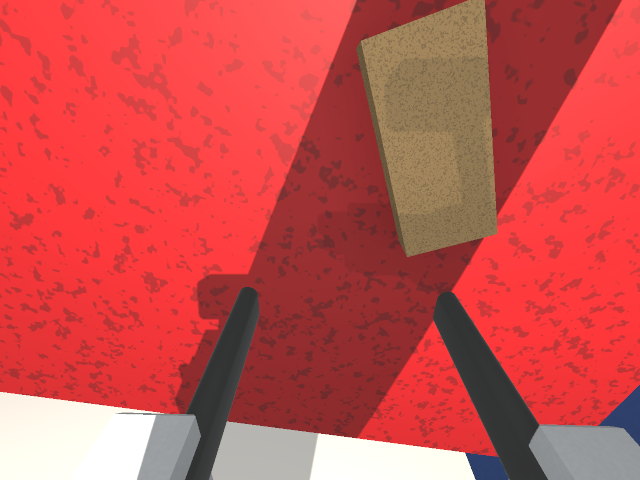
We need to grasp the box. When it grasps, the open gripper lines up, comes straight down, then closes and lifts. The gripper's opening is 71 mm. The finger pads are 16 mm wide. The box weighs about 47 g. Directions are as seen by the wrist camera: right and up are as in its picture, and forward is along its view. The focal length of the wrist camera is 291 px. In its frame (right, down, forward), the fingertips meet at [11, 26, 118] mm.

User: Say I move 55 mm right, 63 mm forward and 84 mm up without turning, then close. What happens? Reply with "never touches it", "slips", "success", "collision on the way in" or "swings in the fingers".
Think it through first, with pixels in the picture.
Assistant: Open fingertips: [368, 146] and [482, 148]
Their height above the table: 8 mm
Way in: clear.
The fingers overlap it by 17 mm from their tips.
Width at the pads: 64 mm
Once gripped, the pads press on it about 20° from head-on.
Weight: about 47 g
Center of mass: [431, 147], 2 mm horizontally from the middle of where it's gripped
The pads can hold that.
Answer: success
